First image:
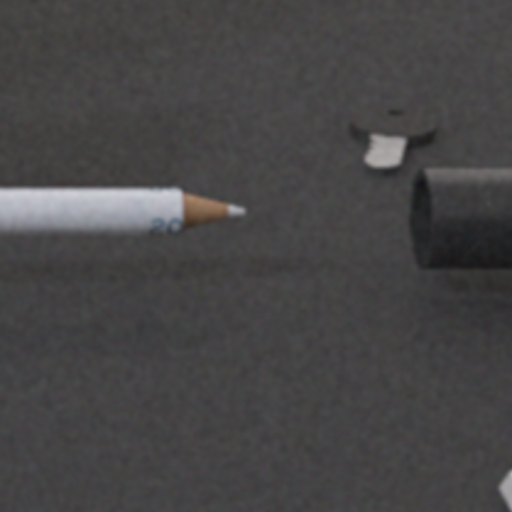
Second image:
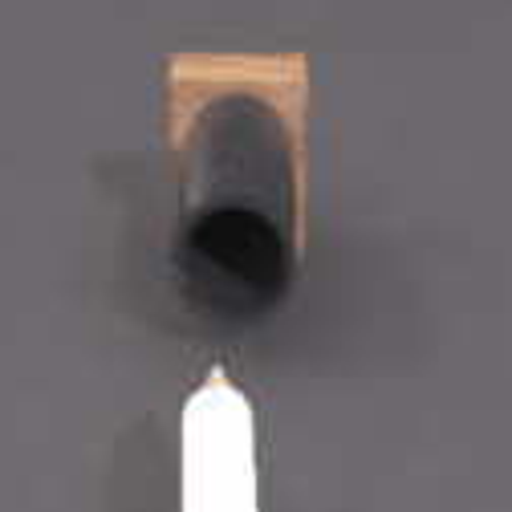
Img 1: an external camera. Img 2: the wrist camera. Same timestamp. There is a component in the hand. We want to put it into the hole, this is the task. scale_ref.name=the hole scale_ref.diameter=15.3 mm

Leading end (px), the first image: (244, 211)
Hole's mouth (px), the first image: (421, 219)
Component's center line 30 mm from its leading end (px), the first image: (77, 212)
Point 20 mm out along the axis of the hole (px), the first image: (313, 219)
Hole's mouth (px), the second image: (234, 263)
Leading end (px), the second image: (216, 371)
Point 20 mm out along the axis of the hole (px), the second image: (231, 331)
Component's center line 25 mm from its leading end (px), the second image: (218, 478)
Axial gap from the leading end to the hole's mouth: 32.5 mm
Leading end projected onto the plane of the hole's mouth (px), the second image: (223, 257)
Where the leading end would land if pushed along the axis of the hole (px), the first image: (419, 211)
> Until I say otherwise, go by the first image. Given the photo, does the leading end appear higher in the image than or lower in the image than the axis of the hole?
Higher
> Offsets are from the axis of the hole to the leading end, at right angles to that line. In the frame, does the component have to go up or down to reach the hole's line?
It has to go down in the frame.
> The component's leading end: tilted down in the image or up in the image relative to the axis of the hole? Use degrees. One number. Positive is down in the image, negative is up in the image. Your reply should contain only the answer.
0
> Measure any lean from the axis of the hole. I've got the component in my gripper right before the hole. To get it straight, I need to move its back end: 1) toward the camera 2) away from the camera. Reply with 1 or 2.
2
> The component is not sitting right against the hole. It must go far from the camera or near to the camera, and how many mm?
Near to the camera, by 1.0 mm.
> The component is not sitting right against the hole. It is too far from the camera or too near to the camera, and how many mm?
Too far from the camera, by 1.0 mm.
